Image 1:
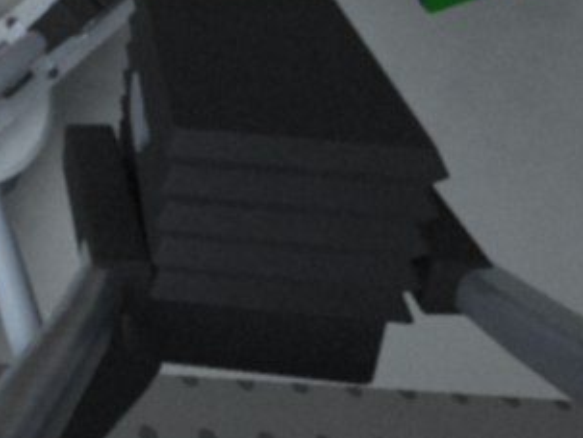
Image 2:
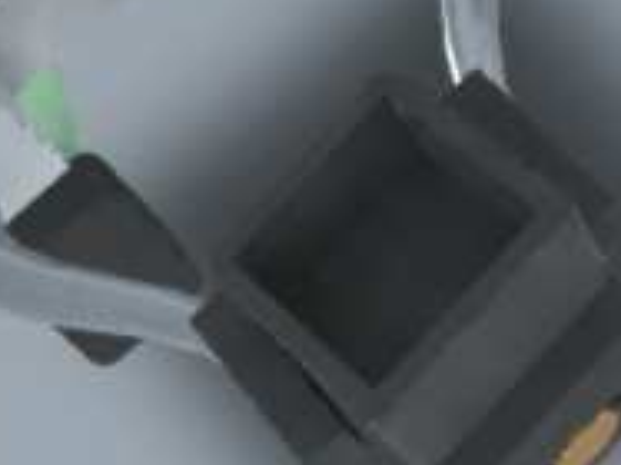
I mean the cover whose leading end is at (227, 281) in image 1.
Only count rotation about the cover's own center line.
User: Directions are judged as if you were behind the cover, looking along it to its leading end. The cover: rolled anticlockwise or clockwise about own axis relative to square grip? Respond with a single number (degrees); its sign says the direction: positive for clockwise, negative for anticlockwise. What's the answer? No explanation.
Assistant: +6.7
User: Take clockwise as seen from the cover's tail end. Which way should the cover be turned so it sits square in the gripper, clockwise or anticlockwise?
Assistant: anticlockwise
